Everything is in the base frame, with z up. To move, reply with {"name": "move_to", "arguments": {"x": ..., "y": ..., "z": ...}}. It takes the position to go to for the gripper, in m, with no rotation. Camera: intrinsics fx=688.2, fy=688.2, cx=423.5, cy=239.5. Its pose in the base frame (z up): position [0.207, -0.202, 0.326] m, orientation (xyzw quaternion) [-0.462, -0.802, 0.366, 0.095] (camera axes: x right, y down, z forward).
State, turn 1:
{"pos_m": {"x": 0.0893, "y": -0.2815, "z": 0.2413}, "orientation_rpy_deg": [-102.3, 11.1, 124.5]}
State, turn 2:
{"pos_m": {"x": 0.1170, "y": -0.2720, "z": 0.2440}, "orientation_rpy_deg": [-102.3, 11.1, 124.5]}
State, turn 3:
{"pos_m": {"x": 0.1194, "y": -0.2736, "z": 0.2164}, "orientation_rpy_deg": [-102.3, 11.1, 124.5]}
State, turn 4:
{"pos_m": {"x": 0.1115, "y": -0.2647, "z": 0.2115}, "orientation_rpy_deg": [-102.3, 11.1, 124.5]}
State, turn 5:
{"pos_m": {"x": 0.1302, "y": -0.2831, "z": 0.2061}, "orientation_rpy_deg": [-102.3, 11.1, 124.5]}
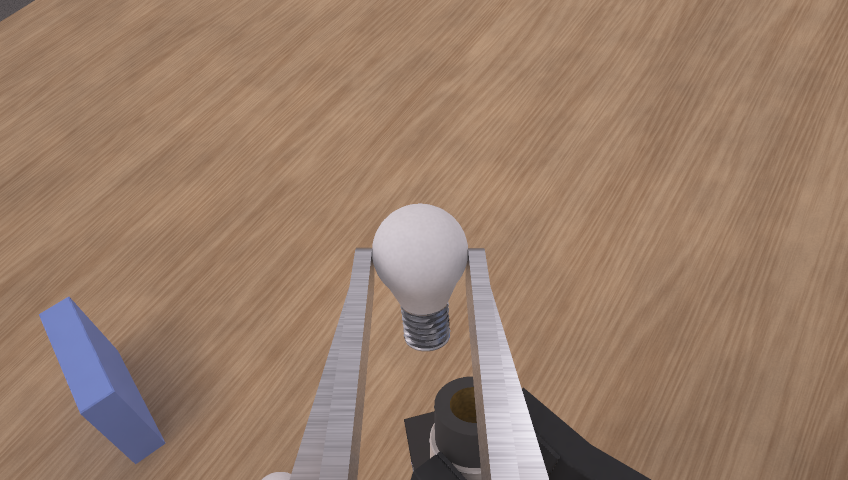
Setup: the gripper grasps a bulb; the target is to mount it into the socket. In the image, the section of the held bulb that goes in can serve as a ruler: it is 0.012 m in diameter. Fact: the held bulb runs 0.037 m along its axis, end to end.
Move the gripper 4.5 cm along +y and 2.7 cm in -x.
{"name": "move_to", "arguments": {"x": 0.1032, "y": -0.2381, "z": 0.2061}}

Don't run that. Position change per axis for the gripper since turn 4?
{"x": 0.0187, "y": -0.0184, "z": -0.0054}

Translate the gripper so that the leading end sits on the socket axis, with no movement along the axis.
{"name": "move_to", "arguments": {"x": 0.1233, "y": -0.2734, "z": 0.2041}}
